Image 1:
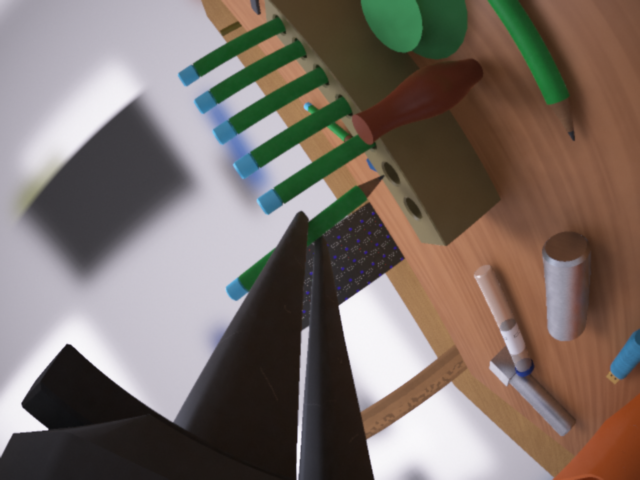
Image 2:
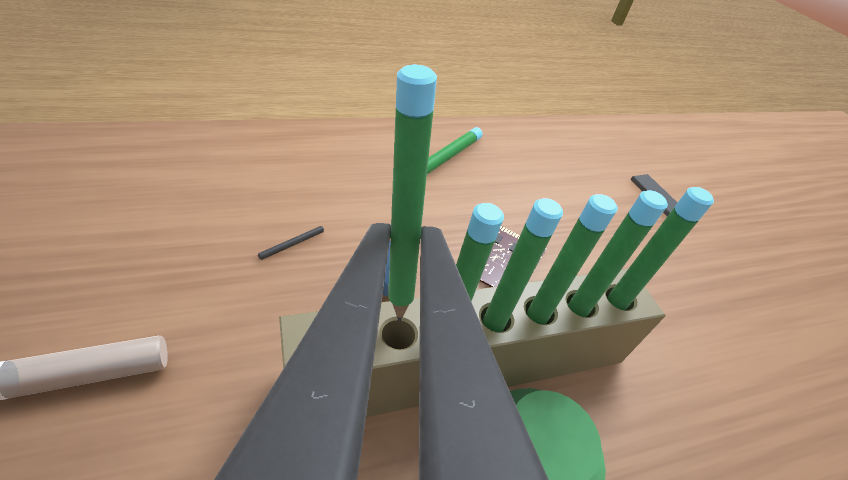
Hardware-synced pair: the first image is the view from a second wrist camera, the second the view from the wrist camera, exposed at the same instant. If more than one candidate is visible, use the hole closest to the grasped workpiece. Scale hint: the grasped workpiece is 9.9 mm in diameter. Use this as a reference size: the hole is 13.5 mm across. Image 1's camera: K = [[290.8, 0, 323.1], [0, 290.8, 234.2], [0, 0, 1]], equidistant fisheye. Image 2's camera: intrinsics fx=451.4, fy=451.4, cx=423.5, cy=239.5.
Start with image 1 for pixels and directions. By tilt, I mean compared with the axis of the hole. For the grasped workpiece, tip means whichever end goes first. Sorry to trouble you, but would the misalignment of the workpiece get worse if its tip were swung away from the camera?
No
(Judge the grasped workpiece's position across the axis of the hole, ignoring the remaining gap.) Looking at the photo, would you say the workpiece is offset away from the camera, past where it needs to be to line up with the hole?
Yes
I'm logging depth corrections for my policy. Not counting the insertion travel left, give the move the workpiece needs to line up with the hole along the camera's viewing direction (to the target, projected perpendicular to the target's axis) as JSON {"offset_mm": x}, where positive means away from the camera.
{"offset_mm": -4.5}
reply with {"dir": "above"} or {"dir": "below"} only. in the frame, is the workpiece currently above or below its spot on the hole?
{"dir": "above"}
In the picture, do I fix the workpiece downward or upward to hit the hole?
Fix it downward in the picture.
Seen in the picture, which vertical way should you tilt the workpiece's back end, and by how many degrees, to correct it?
Up, 4°
